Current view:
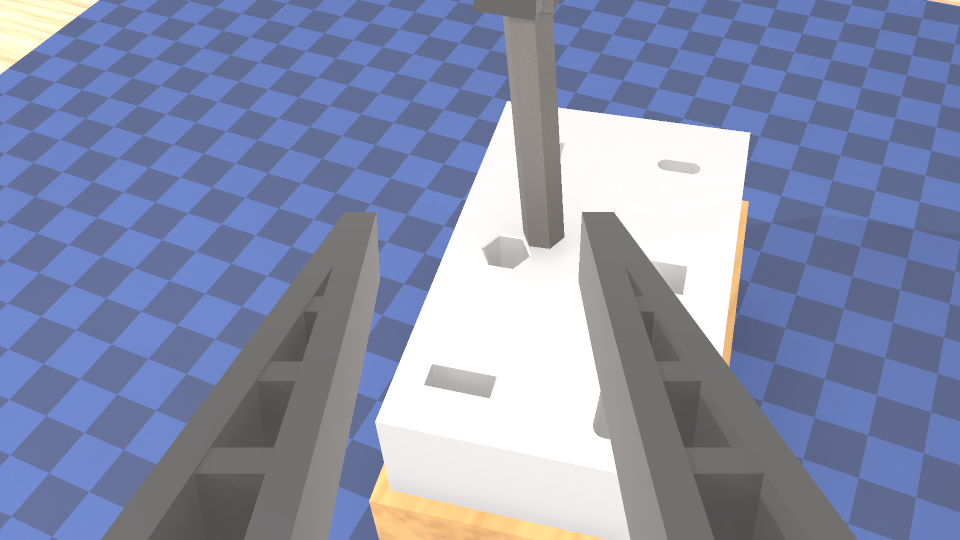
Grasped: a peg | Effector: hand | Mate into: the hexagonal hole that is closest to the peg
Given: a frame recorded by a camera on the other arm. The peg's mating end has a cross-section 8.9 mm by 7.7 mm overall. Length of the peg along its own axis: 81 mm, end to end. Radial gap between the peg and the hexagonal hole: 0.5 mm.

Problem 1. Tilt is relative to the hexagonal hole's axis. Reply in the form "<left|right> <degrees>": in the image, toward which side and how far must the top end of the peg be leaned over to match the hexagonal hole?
right 3
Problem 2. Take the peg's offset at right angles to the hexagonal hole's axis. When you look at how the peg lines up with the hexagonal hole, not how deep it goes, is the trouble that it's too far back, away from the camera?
Yes
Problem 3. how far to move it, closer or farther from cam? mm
closer, 3.1 mm
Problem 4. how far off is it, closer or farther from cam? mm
farther, 3.1 mm
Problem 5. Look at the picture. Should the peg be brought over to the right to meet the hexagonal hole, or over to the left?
left
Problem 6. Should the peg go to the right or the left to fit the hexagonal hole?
It should go to the left.
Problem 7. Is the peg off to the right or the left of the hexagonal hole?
It's off to the right.
